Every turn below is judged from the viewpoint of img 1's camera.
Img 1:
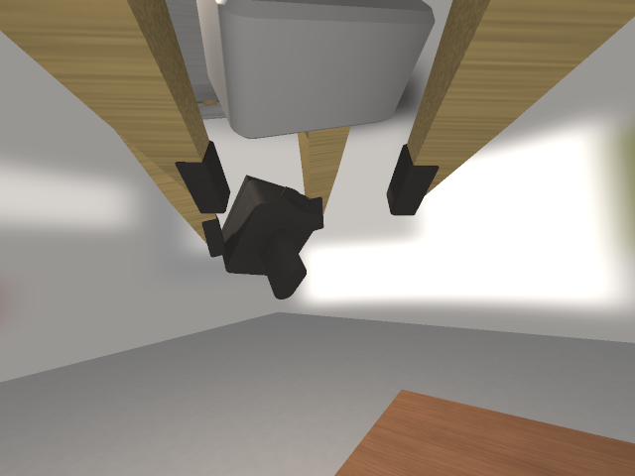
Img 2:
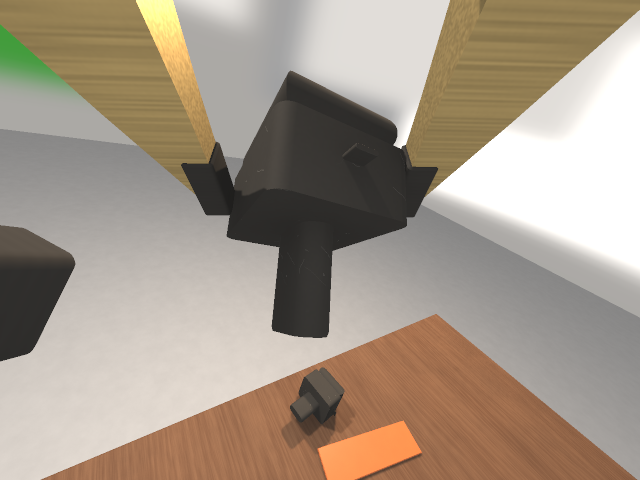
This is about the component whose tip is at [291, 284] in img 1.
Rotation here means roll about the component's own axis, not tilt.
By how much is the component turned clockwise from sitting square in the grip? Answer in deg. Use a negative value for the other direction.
27
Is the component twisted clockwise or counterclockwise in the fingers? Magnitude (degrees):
clockwise, 27°
